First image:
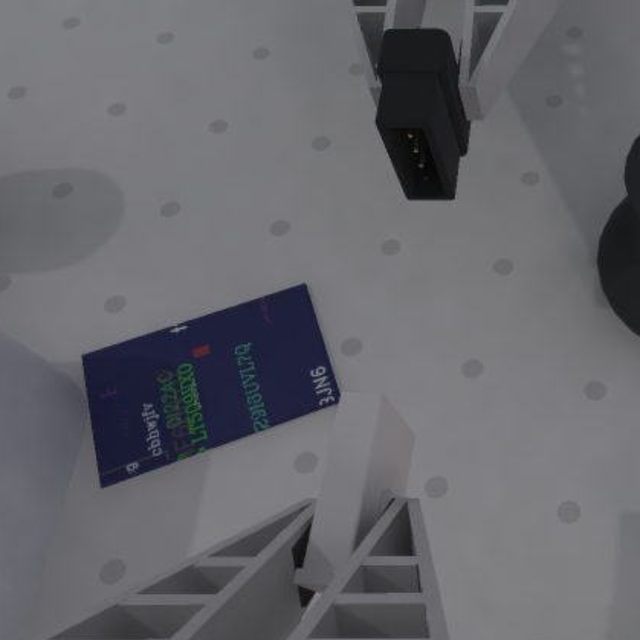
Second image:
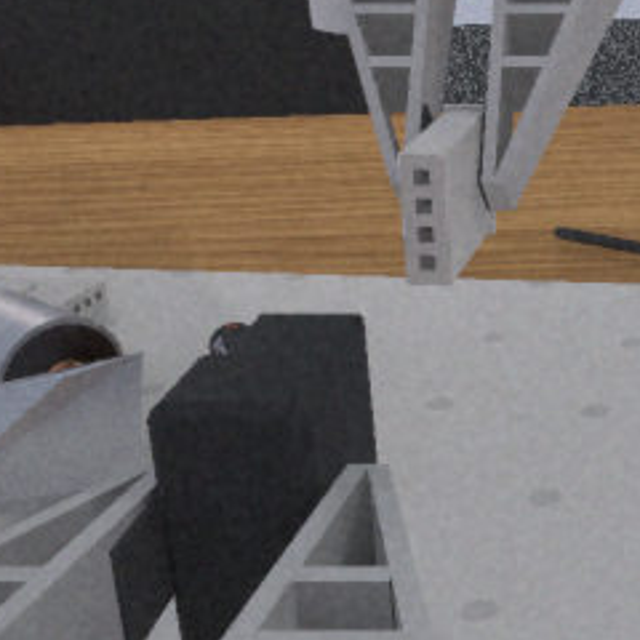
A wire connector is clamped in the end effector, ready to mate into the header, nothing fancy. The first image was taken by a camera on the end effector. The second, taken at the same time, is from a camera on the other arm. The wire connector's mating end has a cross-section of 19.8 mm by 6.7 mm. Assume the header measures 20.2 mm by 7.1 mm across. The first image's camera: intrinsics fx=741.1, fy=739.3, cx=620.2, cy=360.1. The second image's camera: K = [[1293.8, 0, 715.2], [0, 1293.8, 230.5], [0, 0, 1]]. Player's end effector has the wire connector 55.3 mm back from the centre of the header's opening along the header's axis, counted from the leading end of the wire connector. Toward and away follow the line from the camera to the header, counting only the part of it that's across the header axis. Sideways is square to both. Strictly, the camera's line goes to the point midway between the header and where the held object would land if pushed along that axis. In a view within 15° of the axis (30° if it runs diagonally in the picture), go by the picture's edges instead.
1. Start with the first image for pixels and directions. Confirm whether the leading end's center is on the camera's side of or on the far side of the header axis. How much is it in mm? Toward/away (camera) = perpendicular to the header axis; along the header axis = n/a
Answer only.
camera's side, 3 mm
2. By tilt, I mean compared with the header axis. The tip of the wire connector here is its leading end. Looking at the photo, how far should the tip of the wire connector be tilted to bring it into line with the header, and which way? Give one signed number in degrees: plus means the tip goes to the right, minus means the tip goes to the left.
-2°
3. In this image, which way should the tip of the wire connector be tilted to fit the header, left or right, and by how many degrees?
Left, 2 degrees
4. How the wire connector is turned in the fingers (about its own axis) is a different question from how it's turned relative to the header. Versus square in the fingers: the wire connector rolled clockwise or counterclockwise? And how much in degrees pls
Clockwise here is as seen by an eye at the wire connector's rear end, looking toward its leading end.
0 deg
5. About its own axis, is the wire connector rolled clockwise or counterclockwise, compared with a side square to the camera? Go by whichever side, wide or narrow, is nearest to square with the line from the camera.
counterclockwise
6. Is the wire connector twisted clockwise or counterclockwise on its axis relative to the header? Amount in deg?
0 deg
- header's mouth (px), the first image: (417, 164)
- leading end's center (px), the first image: (381, 413)
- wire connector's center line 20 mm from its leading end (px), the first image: (357, 535)
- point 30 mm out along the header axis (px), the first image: (398, 291)
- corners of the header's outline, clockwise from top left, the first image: (385, 128), (423, 127), (446, 196), (412, 196)
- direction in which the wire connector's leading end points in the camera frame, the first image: [0.04, -0.90, 0.42]
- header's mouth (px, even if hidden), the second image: (322, 418)
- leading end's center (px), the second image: (424, 220)
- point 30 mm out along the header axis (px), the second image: (392, 308)
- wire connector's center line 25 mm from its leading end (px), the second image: (465, 174)
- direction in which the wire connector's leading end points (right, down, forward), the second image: [-0.05, 0.30, -0.95]
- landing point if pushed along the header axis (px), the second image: (308, 391)
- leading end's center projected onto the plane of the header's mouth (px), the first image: (419, 153)
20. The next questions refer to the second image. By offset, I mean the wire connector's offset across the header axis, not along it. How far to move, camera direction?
2 mm away from the camera.
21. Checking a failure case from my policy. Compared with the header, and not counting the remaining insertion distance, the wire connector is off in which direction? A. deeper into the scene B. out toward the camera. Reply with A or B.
B
